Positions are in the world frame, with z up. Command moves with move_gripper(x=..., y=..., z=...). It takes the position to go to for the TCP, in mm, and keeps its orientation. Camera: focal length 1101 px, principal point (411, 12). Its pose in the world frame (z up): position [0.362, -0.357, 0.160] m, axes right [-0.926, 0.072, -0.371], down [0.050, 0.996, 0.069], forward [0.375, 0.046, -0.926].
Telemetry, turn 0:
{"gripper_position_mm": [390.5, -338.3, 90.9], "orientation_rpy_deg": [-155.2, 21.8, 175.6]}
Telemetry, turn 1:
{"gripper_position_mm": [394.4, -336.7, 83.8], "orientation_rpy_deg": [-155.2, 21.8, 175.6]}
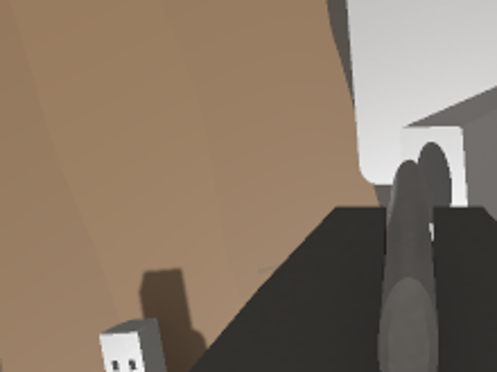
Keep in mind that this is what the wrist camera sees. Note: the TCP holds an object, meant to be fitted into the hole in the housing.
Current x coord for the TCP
394.4
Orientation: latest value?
[-155.2, 21.8, 175.6]
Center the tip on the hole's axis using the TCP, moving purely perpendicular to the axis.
move_gripper(x=395.1, y=-336.6, z=83.8)
